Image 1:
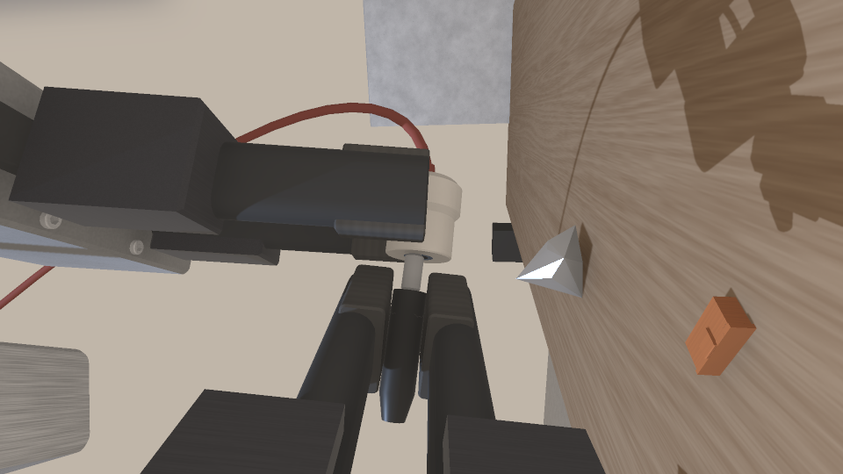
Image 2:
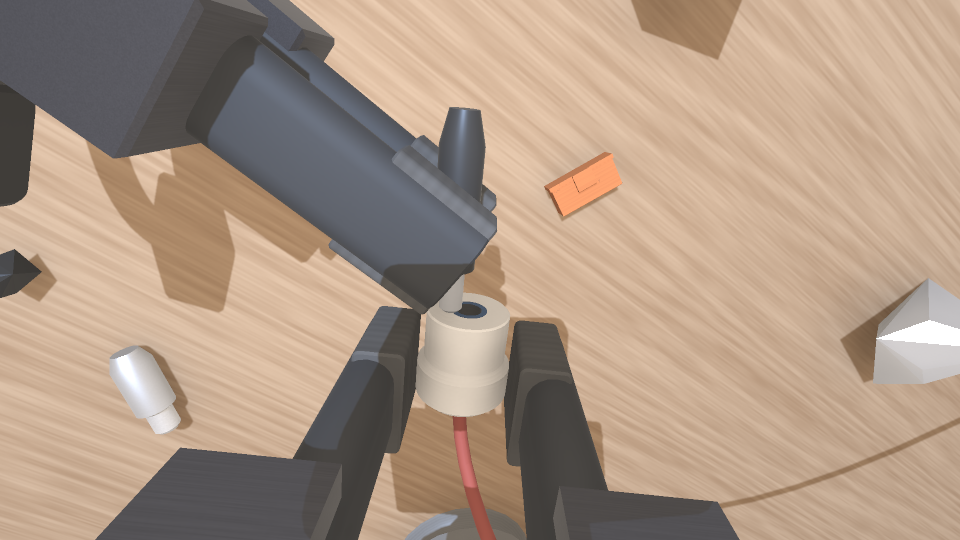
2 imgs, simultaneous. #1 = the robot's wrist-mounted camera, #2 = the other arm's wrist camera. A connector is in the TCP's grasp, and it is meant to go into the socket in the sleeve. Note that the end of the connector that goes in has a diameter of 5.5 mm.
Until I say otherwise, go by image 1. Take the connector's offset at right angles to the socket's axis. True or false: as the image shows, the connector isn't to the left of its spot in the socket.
False
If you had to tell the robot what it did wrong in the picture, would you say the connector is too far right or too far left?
I'd say it's too far left.
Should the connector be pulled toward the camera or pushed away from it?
pushed
